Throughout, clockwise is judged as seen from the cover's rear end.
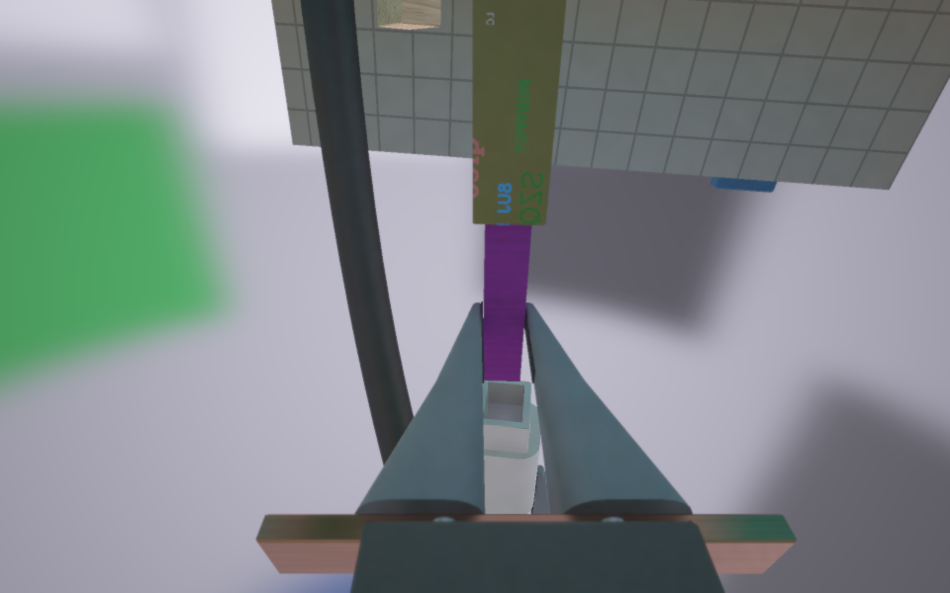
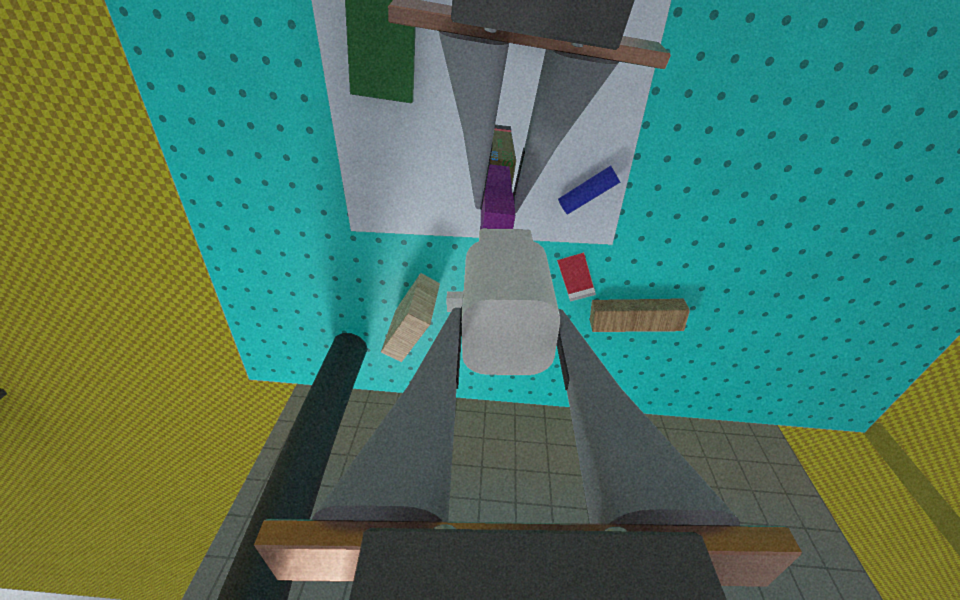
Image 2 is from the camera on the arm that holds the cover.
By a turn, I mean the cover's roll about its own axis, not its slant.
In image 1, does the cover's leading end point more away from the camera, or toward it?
toward
